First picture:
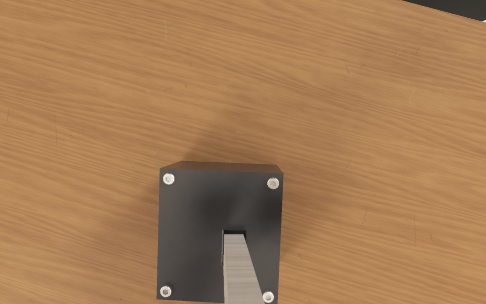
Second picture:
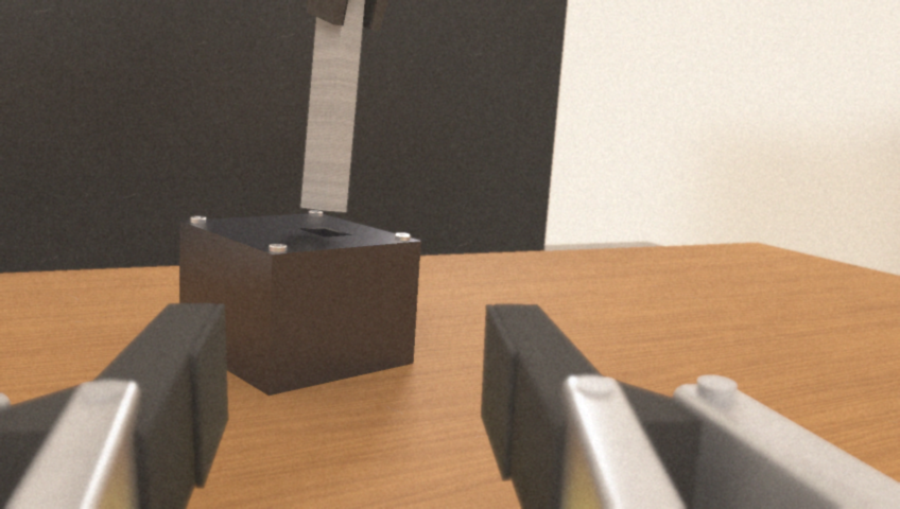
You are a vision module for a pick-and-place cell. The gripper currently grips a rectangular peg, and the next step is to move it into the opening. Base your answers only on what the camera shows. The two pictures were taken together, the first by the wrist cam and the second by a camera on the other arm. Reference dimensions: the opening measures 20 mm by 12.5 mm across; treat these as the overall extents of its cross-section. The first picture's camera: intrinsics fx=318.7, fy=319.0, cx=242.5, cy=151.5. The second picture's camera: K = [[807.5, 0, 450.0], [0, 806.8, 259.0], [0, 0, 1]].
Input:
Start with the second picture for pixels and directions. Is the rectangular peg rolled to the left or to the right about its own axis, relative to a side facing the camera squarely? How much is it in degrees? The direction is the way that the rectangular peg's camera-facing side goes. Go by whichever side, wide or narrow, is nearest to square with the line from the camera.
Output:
Right, 35.2°
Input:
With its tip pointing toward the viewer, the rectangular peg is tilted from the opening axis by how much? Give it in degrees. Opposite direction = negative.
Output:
6.9
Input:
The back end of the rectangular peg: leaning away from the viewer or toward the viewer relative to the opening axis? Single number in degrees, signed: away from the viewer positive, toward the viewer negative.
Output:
6.9
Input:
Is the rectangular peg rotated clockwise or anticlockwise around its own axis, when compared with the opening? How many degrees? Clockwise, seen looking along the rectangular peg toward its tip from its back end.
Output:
Anticlockwise, 1.0°
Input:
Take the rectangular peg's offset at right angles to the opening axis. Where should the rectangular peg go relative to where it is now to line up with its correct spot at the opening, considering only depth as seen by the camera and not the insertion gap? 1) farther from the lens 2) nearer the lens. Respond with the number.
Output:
2
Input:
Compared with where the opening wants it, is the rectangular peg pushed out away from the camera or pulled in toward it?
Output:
Pushed out
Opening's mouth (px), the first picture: [233, 248]
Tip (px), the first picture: [233, 251]
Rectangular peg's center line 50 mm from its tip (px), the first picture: [239, 290]
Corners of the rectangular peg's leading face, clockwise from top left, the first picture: [224, 234], [243, 234], [242, 267], [223, 268]
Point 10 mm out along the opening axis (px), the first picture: [232, 255]
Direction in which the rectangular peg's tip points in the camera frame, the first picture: [-0.07, 0.02, 1.00]
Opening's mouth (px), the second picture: [324, 231]
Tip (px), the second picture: [323, 209]
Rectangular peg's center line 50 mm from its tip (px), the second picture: [333, 87]
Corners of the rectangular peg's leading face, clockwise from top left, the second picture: [300, 207], [321, 208], [346, 212], [325, 210]
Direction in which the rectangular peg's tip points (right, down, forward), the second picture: [-0.10, 0.99, 0.07]
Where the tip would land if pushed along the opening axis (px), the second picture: [322, 230]
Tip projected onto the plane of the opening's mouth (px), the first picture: [234, 245]
